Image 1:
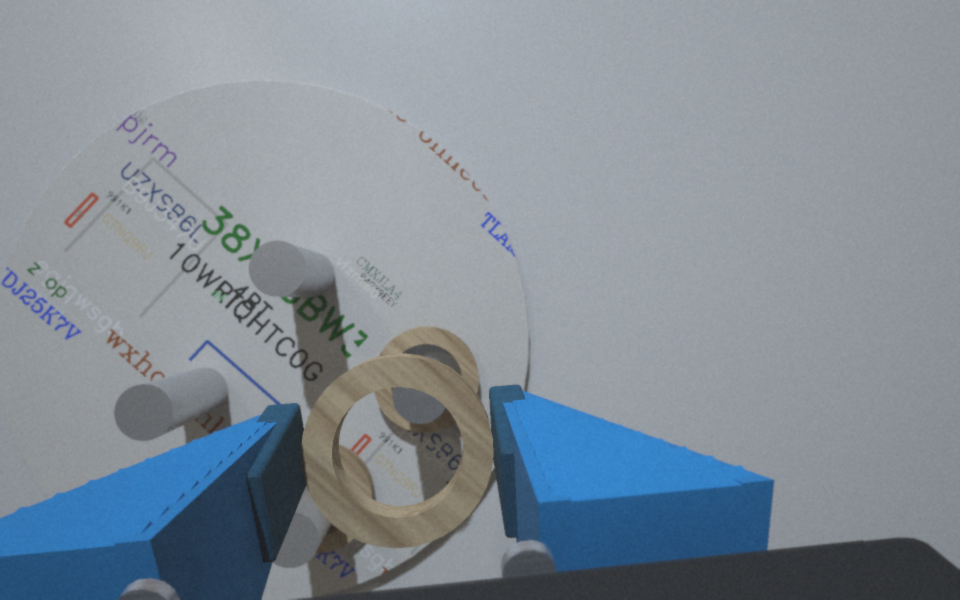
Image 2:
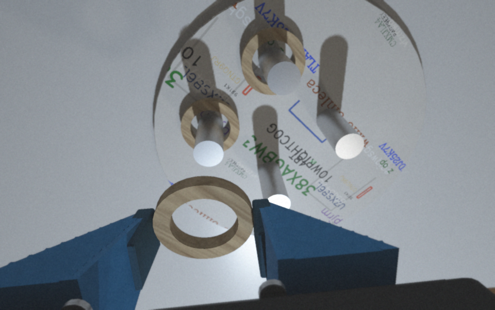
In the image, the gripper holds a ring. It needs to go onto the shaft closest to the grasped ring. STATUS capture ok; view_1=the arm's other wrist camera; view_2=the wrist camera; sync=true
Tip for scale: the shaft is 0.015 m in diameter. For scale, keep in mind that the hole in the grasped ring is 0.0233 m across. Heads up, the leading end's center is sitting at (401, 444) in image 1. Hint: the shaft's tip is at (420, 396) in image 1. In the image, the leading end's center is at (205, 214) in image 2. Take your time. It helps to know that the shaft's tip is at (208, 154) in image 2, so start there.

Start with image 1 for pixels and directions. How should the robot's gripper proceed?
It's lined up and straight, so slide it straight on.
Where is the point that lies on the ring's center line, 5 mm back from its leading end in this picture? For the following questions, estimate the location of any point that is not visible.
(398, 451)
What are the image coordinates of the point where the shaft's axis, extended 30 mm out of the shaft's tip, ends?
(411, 421)
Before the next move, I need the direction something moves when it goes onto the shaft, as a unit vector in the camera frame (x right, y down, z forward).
[-0.06, 0.00, 1.00]
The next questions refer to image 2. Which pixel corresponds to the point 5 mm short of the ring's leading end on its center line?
(204, 224)
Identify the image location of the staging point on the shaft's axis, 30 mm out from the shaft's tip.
(205, 192)
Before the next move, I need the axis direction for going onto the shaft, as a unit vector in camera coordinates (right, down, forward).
[-0.09, -0.51, 0.86]
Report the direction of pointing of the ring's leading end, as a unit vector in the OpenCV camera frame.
[-0.10, -0.51, 0.86]
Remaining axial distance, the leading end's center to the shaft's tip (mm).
44.0 mm
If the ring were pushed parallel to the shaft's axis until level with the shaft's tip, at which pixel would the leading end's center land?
(209, 152)
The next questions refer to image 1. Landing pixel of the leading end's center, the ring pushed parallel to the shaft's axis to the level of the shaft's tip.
(417, 399)
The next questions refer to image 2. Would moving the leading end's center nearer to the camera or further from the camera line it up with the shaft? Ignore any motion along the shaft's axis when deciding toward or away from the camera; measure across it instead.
further
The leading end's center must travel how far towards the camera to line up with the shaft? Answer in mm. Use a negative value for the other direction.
-1.0
